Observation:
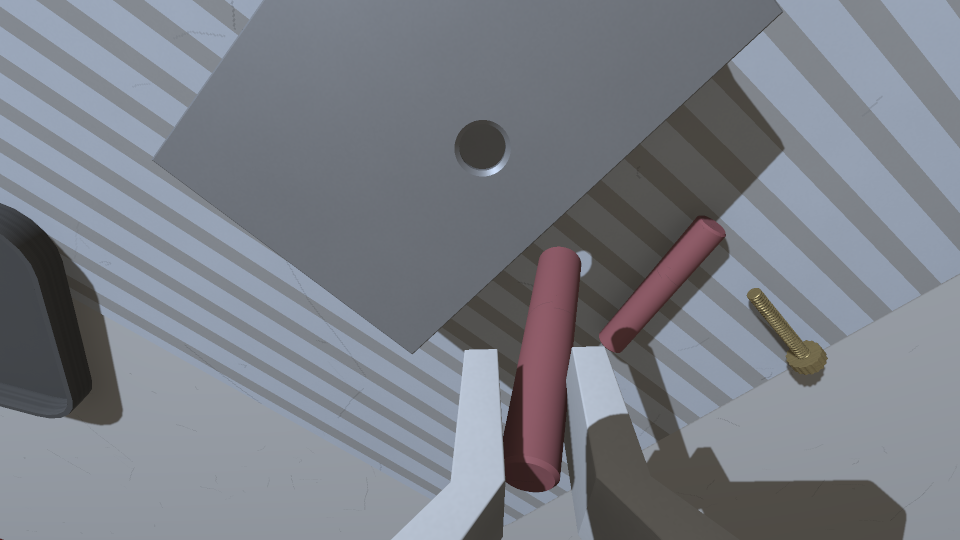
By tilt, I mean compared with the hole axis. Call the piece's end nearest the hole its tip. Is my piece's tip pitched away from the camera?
No.
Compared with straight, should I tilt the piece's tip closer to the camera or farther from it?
Farther from the camera.
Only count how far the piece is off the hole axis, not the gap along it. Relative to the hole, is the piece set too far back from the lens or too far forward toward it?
Too far back from the lens, 31 mm.
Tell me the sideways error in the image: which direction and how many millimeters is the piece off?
Right, 10 mm
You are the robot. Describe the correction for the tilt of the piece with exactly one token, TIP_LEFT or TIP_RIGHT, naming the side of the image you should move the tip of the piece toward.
TIP_LEFT
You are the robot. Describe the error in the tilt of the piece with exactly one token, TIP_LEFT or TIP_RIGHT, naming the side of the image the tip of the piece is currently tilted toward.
TIP_RIGHT
